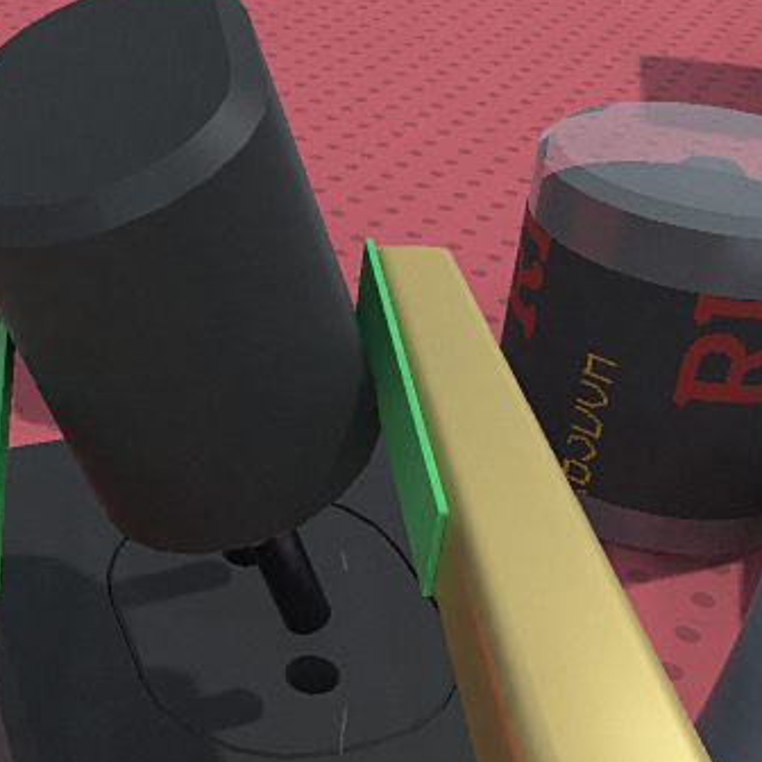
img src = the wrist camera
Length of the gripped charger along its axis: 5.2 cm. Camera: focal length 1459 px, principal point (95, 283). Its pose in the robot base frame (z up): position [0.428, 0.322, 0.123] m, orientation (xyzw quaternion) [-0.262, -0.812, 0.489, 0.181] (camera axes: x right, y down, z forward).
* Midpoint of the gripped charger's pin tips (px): (295, 545)
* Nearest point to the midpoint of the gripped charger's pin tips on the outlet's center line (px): (279, 537)
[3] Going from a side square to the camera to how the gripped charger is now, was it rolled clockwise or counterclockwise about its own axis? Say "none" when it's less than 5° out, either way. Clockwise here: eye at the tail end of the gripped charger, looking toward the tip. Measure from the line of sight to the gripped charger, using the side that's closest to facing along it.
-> Clockwise
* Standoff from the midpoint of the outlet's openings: 8.9 mm
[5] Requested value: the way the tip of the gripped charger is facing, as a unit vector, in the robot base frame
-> [-0.38, 0.16, -0.91]
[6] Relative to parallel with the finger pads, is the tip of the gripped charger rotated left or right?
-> Right
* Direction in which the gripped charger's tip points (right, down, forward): [0.37, 0.78, 0.51]
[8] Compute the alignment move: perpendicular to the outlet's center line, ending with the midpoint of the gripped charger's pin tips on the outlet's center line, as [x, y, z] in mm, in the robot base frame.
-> [0.3, -1.9, -0.1]
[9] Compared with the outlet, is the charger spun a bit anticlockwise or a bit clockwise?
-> clockwise
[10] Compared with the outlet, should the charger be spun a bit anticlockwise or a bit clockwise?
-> anticlockwise
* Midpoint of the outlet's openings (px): (276, 609)
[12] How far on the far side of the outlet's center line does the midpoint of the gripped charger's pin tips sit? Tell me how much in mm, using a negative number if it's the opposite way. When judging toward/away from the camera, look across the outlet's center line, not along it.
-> -1.2
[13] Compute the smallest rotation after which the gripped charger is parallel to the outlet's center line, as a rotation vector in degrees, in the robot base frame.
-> [-8, -19, 0]
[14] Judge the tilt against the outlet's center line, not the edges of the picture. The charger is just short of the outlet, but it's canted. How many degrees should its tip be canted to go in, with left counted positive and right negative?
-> +19°
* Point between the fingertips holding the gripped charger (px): (188, 277)
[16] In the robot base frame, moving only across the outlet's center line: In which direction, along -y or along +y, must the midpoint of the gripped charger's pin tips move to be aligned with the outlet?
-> -y
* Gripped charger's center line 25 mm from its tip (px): (208, 347)
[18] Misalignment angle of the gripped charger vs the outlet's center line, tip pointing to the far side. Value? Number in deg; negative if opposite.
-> 8
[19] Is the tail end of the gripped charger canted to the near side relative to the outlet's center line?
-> Yes
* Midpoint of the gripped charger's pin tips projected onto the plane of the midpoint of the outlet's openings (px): (292, 618)
